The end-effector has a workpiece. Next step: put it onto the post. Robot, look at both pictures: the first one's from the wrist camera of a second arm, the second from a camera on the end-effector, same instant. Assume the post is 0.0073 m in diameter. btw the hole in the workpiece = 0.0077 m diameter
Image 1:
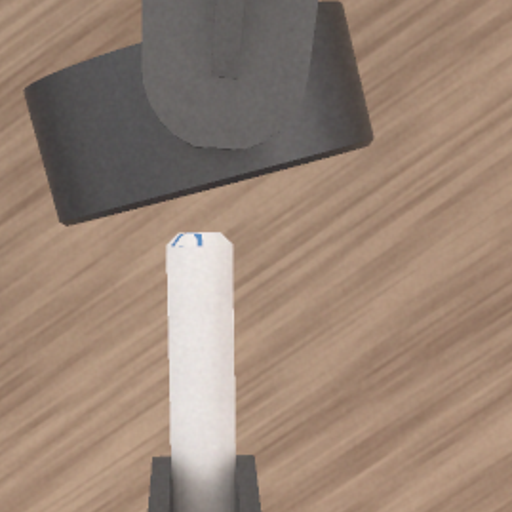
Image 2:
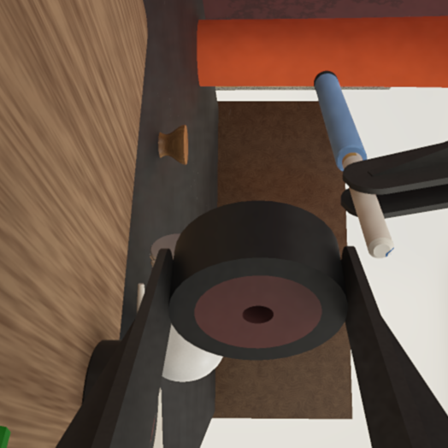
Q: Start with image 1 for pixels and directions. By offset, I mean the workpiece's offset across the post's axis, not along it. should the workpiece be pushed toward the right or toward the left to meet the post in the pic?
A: toward the left
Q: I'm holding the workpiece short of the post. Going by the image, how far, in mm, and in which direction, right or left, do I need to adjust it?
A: 2.2 mm, left
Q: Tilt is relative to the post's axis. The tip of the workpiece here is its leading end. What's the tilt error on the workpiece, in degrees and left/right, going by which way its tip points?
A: 14° right
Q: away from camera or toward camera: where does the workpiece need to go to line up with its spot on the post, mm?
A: toward camera, 34.7 mm
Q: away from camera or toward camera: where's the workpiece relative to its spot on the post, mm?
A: away from camera, 34.7 mm
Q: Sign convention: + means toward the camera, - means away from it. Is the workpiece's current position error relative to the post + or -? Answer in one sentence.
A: The error is -.
